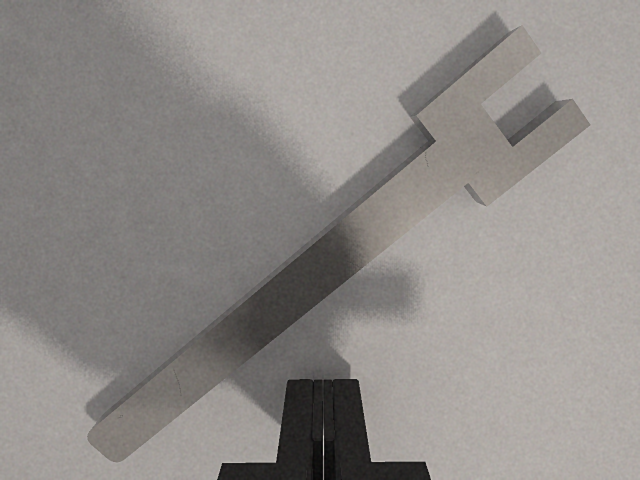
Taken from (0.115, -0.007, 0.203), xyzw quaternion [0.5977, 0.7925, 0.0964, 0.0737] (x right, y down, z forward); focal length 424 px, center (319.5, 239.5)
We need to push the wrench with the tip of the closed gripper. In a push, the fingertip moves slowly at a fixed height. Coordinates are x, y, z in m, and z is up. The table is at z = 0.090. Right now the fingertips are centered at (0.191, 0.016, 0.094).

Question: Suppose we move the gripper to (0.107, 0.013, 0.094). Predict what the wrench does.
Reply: It slides, and turns counterclockwise by about 10° (seen from above).
